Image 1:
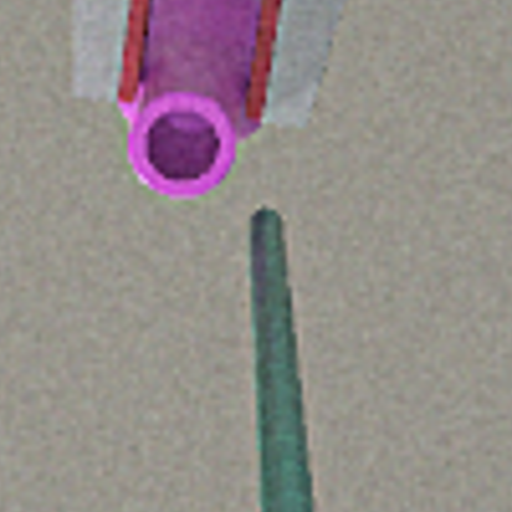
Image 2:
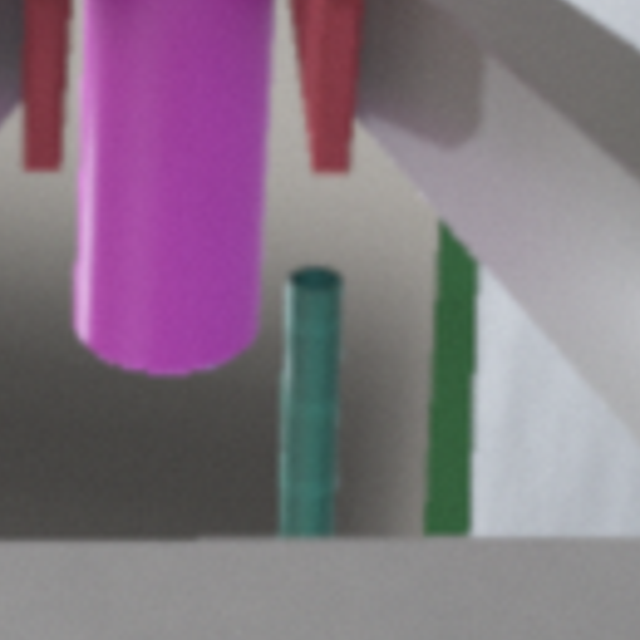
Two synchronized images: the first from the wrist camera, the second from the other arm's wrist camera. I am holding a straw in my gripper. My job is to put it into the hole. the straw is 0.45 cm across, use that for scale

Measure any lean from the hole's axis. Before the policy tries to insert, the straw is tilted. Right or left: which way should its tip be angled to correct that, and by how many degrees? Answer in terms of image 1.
Right, 2 degrees

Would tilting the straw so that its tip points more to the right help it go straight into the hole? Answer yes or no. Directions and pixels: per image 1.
yes

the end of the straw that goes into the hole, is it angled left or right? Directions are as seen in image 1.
left

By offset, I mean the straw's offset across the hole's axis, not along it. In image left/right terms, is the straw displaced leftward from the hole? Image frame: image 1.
No

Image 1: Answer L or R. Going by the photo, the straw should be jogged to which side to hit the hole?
L

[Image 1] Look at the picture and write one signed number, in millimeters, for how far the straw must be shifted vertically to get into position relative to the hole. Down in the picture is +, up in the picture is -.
-10 mm
